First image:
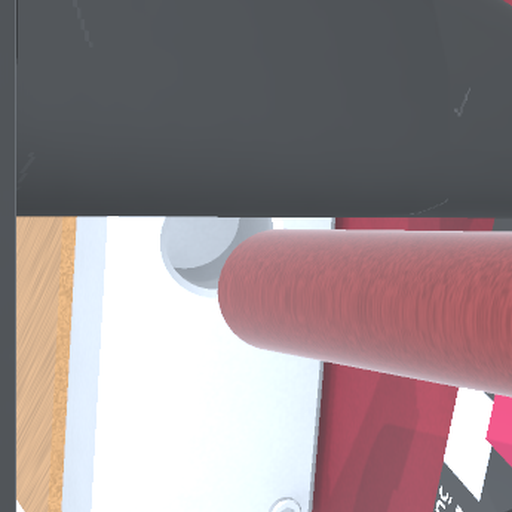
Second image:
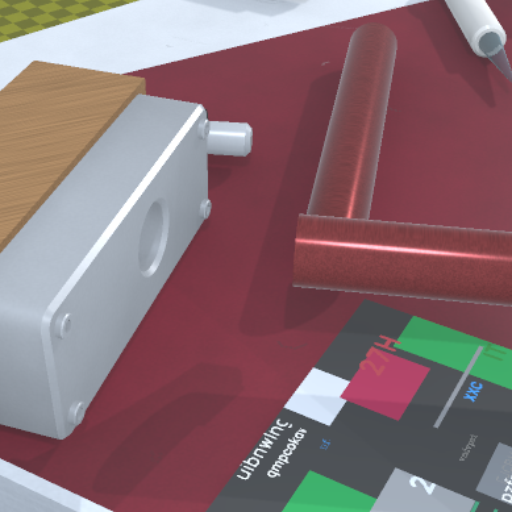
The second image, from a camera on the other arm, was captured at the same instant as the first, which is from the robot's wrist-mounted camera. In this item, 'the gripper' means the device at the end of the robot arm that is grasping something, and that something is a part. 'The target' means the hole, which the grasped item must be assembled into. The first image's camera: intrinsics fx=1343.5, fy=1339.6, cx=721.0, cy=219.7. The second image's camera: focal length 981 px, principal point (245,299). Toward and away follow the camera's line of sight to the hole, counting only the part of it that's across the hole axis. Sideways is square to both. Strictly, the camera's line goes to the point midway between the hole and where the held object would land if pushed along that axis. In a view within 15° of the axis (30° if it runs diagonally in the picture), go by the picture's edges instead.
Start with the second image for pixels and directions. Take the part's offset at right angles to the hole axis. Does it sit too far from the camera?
No.
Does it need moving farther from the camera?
Yes.
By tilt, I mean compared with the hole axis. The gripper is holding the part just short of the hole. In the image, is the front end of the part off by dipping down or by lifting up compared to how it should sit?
down
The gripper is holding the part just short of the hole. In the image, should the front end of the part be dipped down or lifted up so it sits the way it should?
up
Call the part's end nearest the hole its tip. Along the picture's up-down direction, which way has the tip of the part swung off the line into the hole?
Downward
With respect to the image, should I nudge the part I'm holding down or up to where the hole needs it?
down
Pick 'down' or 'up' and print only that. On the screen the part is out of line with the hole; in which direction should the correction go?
down
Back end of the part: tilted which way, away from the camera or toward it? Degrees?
Away from the camera, 9°
